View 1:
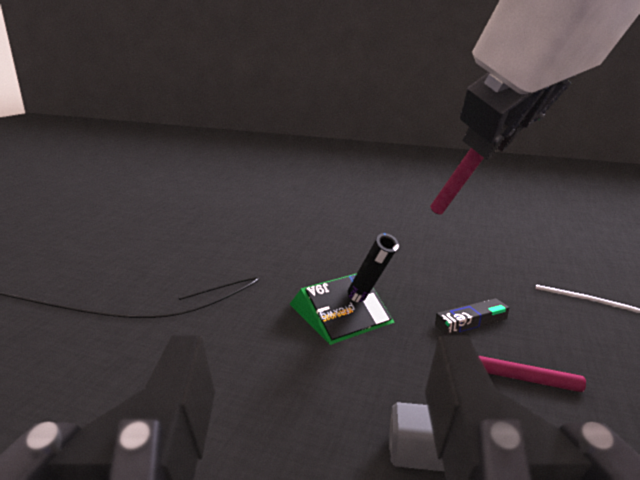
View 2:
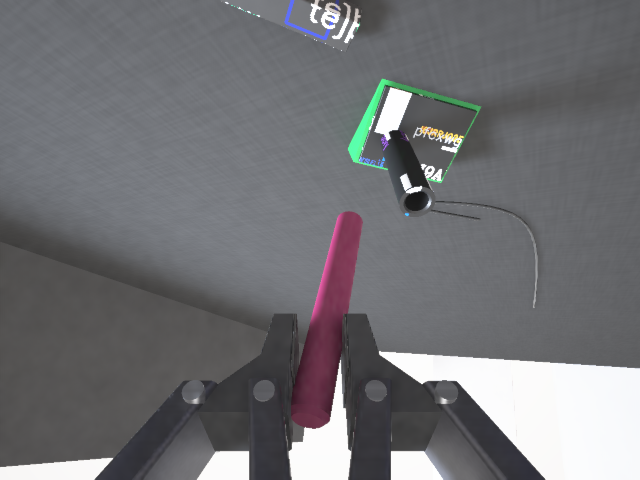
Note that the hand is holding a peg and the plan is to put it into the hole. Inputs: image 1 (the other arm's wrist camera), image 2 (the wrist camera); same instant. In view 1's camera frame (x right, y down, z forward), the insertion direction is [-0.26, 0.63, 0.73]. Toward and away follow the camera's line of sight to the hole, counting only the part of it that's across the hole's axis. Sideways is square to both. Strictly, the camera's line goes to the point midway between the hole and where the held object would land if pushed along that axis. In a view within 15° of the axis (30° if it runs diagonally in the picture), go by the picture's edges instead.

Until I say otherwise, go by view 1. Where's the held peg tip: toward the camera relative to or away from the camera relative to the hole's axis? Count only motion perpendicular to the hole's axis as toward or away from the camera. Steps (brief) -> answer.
View 1: leading end at (435, 210), hole at (387, 242)
View 2: leading end at (350, 220), hole at (417, 202)
Let g be the gap along the axis, d the offset away from view 1's camera, and s the offset to the right in view 1
s ≈ 16.8 mm
In view 1 it looks 36.7 mm out along the axis: 0.72 g + 0.69 d - 0.02 s = 36.7
In view 2 it looks -26.8 mm across the axis (right is positive): -0.99 d + 0.13 s = -26.8
Solving: g = 23.4 mm, d = 29.3 mm
=> Away
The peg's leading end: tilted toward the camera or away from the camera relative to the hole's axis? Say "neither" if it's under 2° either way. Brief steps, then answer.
If it were straight, the peg would be seen about 52° from end-on
It's seen about 63° from end-on
Its rear end leans 63 - 52 = 11° away from the camera, so its leading end points toward the camera
=> Toward
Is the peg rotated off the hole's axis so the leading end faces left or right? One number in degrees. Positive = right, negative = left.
-2
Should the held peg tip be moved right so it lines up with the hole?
No
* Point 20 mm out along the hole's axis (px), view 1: (398, 224)
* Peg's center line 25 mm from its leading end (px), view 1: (455, 183)
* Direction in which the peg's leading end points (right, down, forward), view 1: [-0.38, 0.70, 0.60]
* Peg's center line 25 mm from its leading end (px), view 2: (341, 261)
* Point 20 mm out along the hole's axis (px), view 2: (427, 227)
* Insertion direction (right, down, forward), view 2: [0.00, -0.62, 0.78]
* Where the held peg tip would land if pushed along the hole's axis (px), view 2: (346, 190)
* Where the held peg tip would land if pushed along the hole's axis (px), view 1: (421, 231)
